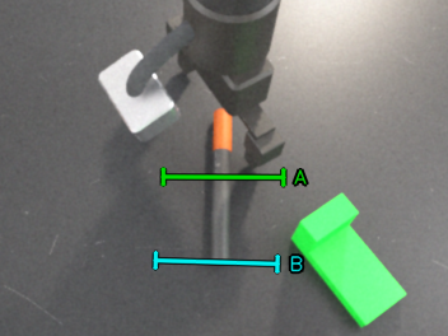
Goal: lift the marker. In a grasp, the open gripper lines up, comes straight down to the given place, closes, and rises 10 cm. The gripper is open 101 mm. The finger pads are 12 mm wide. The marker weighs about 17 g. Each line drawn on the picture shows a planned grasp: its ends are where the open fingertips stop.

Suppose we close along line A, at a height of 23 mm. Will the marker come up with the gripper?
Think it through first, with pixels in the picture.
Open fingertips: (163, 176) and (283, 177)
Way in: clear.
Between the pads: nothing. They close 7 mm short of it.
Answer: No
